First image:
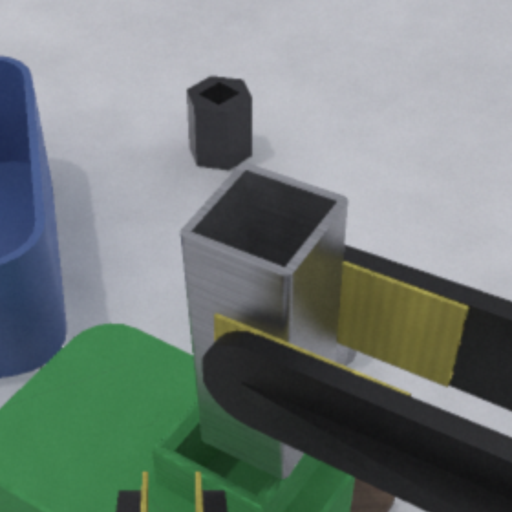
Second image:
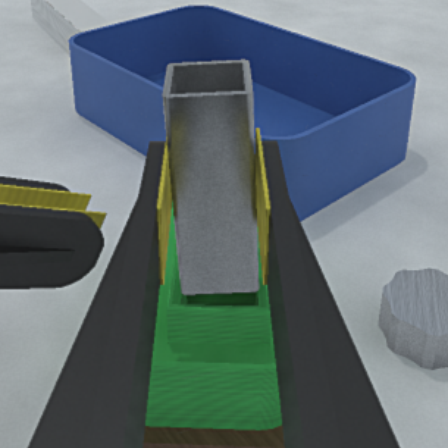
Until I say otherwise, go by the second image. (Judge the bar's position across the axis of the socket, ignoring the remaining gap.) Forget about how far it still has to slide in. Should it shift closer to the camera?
No
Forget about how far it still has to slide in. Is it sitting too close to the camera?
Yes
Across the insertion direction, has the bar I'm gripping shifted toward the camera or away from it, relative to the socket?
It has shifted toward the camera.
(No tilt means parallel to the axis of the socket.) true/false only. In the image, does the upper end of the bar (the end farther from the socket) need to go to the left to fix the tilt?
false
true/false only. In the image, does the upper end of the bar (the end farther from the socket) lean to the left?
true
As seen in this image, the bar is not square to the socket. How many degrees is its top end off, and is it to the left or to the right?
3 degrees, to the left
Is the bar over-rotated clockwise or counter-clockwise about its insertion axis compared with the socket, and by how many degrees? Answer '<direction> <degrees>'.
counter-clockwise 2
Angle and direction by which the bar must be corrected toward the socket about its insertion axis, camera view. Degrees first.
2° clockwise
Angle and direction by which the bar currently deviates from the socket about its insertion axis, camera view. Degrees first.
2° counterclockwise
